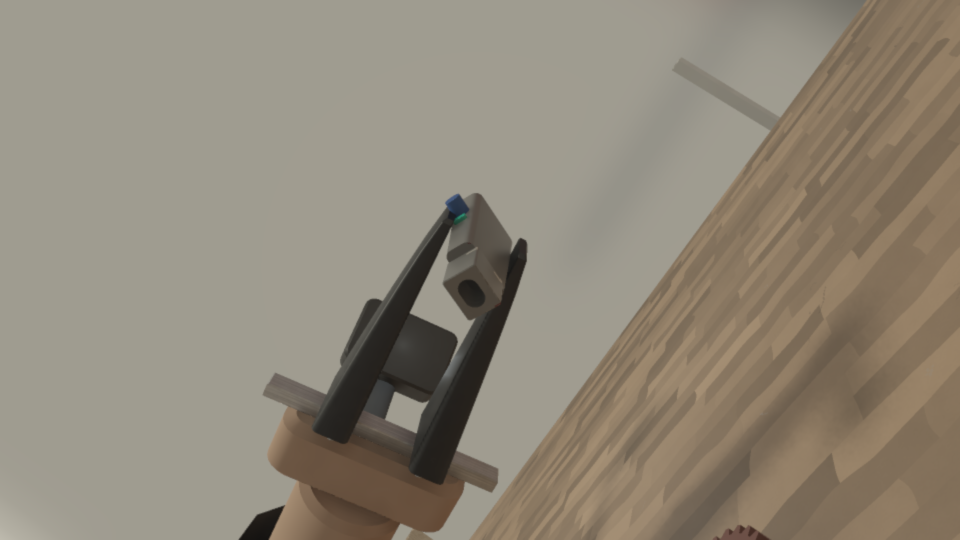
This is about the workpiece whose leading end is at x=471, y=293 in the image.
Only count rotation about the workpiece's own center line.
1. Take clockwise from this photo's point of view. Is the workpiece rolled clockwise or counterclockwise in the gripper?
Clockwise
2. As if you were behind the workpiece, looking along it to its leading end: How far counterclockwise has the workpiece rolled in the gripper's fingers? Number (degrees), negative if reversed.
32
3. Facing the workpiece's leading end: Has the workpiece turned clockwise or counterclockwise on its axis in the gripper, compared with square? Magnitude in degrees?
Clockwise, 32°
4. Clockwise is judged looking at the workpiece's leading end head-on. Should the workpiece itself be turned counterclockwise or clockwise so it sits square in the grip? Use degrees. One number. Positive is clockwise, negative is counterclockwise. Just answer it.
-32
